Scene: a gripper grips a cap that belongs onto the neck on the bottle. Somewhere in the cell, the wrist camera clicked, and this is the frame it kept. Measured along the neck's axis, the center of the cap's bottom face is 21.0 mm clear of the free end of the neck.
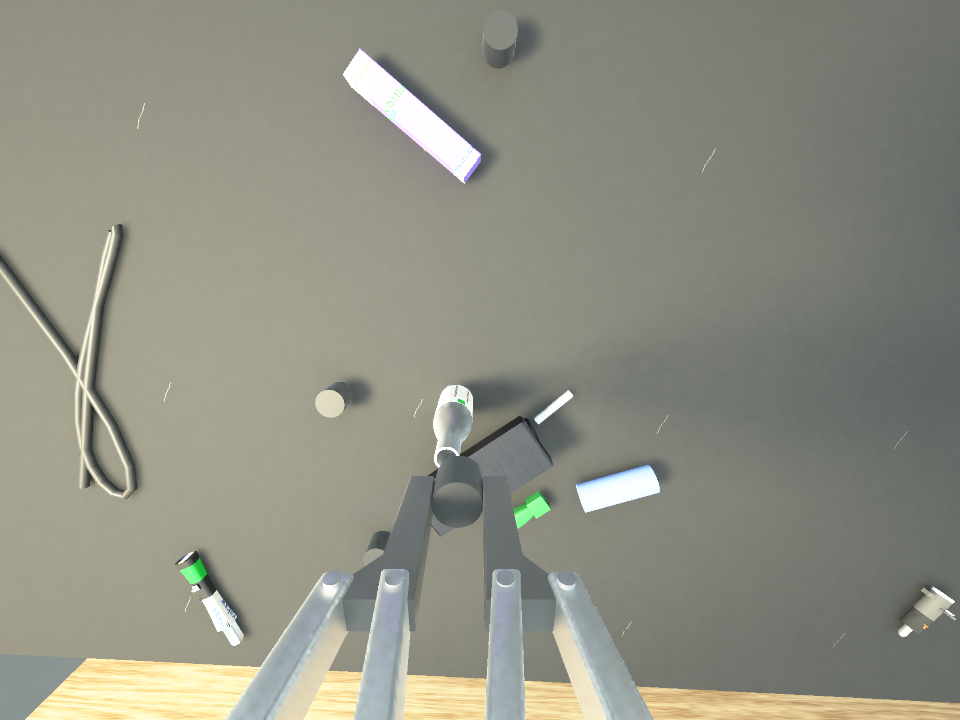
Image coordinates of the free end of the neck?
(446, 458)

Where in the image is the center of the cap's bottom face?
(459, 476)

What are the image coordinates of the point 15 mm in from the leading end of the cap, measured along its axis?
(457, 499)

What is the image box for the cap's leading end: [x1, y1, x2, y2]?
[436, 455, 482, 496]

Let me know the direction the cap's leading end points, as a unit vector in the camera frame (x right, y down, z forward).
[-0.01, -0.24, 0.97]

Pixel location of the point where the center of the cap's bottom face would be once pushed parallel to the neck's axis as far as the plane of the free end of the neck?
(461, 451)

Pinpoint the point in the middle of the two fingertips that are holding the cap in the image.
(458, 488)

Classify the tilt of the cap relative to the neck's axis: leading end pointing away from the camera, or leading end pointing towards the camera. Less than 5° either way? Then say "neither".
neither

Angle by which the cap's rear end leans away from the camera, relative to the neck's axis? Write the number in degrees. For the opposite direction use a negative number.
2.2

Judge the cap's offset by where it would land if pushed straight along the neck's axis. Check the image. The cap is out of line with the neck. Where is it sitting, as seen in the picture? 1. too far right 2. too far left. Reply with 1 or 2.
1

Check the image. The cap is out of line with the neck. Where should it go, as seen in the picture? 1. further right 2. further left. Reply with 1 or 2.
2

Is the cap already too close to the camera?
Yes

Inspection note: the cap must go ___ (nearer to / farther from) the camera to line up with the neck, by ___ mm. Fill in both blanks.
Farther from, 4.1 mm
